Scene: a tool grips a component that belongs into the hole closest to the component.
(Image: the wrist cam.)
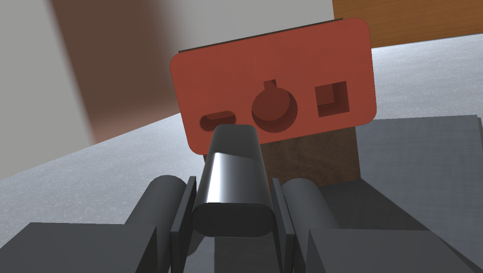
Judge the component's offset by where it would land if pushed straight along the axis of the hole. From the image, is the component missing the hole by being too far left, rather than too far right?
No
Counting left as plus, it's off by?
-11.2 mm
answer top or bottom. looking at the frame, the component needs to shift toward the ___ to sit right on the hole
bottom
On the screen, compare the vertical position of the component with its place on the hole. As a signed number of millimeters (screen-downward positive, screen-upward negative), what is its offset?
-2.0 mm
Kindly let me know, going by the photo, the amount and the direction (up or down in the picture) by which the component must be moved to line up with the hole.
Down, 2.0 mm
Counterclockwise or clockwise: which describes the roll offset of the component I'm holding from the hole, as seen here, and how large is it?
Clockwise, 13°.
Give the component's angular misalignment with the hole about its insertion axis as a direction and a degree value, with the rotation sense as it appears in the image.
clockwise 13 deg
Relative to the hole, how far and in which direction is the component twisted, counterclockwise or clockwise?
It's twisted 13° clockwise.
